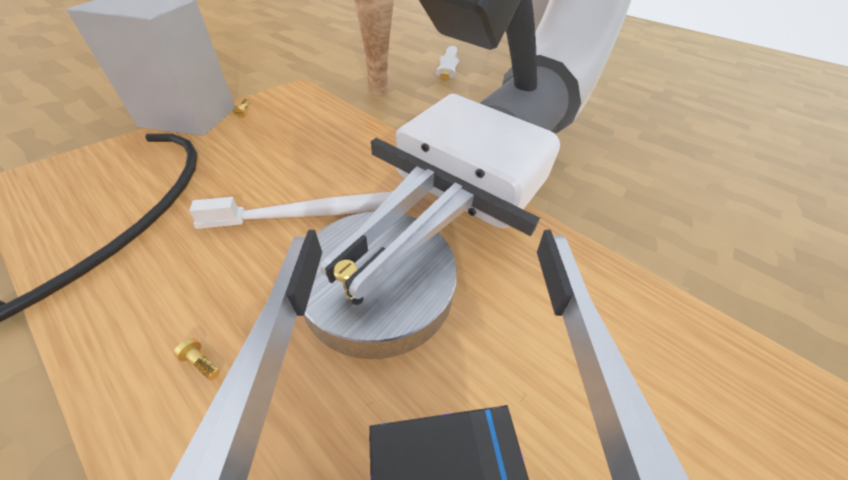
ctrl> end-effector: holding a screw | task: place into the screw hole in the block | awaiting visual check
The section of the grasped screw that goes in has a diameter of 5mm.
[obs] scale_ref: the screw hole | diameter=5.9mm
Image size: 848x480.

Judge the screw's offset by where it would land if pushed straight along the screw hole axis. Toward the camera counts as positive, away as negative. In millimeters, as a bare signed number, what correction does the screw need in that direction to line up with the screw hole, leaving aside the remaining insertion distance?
2.6
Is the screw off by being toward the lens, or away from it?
Away from the lens, 2.6 mm.
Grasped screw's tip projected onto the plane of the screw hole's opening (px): (351, 295)
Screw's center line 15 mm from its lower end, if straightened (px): (347, 275)
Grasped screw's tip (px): (351, 294)
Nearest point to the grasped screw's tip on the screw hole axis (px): (357, 298)
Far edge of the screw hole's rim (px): (356, 294)
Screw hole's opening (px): (357, 299)
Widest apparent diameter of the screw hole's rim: 13 px
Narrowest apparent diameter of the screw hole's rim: 11 px
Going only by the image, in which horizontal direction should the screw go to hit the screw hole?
Rightward
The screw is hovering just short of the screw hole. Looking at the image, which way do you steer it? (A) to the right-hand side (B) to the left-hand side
A
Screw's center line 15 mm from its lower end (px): (346, 276)
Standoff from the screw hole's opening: 0.8 mm
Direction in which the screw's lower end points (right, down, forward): [-0.05, 0.66, 0.75]
